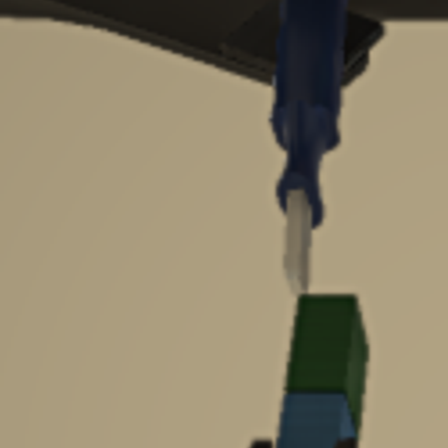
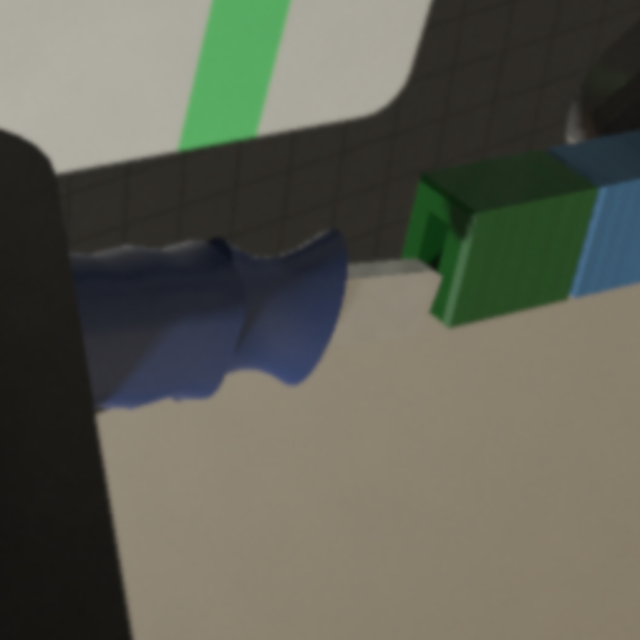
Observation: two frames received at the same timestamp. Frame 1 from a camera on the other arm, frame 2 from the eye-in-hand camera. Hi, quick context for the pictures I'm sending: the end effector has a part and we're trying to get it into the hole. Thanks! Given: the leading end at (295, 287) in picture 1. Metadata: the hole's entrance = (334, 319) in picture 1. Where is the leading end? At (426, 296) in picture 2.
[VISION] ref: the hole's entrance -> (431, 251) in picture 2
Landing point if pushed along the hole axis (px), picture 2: (475, 285)
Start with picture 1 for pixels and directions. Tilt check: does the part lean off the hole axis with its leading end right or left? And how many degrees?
Right, 5°
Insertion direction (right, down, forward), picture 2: [0.88, -0.15, 0.45]
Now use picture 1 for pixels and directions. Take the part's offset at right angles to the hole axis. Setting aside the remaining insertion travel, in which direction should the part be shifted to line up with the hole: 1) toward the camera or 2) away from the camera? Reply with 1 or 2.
1
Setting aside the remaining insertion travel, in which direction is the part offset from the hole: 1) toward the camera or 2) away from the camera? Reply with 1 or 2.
2
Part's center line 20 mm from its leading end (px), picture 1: (304, 137)
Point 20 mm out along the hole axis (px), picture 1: (354, 180)
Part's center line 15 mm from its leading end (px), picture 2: (267, 313)
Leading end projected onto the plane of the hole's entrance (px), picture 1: (290, 321)
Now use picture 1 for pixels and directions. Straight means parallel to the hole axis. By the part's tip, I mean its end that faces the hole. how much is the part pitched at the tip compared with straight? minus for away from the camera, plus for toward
-8°
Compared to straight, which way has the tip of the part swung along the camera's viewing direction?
Away from the camera
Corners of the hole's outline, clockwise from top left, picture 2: (429, 210), (449, 224), (432, 292), (413, 277)
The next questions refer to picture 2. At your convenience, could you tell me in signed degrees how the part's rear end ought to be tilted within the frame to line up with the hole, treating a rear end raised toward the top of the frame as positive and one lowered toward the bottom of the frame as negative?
-5°
